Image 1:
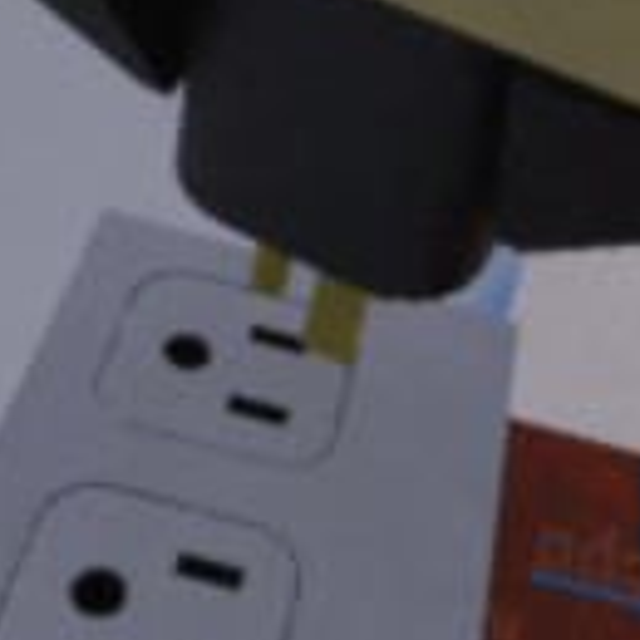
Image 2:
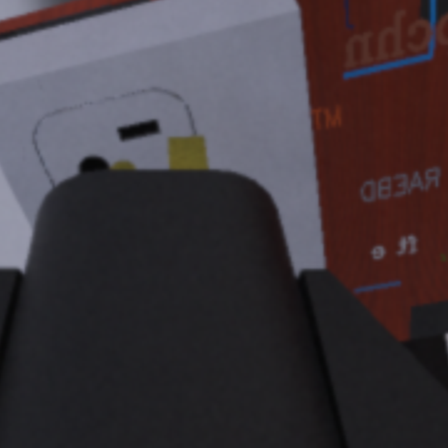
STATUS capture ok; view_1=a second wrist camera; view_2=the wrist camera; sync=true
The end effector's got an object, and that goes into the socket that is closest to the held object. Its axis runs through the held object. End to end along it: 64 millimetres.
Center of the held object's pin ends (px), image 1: (309, 305)
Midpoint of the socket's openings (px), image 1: (231, 363)
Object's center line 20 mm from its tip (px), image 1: (341, 181)
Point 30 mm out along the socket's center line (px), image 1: (266, 186)
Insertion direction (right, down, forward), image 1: [-0.17, 0.60, 0.78]
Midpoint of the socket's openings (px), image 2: (122, 162)
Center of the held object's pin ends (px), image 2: (156, 169)
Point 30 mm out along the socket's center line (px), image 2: (116, 268)
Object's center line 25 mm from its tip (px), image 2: (158, 266)
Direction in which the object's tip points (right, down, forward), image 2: [0.00, -0.65, 0.76]
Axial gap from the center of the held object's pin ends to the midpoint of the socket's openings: 10.3 mm
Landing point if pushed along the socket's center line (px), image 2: (155, 138)
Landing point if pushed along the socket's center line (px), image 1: (294, 358)

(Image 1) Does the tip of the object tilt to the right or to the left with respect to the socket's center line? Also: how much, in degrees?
0°

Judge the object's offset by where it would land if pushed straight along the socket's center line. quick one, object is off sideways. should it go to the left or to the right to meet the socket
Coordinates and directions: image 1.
to the left

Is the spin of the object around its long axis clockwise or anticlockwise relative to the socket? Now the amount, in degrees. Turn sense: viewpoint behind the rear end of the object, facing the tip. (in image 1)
Clockwise, 14°

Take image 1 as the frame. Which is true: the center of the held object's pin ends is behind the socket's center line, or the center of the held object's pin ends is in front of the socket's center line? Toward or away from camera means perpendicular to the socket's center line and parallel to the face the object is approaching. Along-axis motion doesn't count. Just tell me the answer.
Behind
